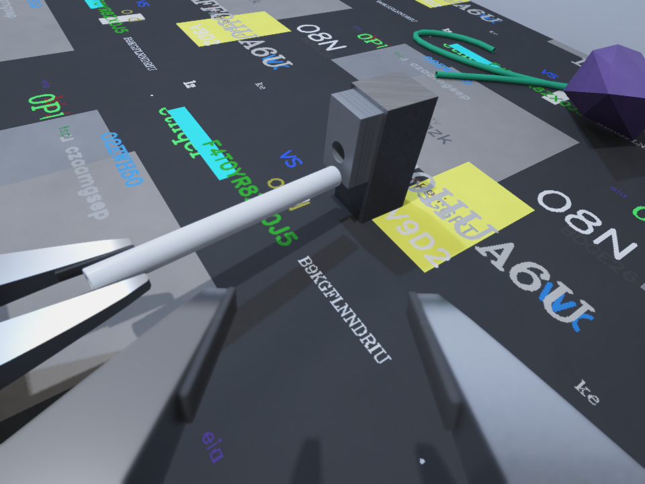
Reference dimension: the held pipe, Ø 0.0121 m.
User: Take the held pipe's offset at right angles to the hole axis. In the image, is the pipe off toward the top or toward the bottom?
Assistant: Bottom

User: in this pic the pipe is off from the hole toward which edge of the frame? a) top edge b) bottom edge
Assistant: b

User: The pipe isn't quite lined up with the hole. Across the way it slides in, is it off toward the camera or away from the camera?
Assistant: away

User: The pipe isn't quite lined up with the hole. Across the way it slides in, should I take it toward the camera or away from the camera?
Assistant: toward

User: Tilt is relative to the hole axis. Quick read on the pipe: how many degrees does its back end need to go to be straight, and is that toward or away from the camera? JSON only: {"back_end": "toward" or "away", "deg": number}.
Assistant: {"back_end": "away", "deg": 9.6}

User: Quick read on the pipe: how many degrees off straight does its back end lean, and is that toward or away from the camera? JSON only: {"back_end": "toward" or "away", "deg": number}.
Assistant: {"back_end": "toward", "deg": 9.6}

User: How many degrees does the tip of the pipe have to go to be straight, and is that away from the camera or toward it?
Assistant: 9.6°, toward the camera

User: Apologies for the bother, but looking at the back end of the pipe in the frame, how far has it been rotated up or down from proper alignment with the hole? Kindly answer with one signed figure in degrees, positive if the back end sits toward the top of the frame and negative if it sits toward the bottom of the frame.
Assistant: -3.1°

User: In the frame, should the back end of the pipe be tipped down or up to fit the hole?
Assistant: up

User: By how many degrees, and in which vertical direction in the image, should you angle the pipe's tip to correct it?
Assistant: 3.1° down
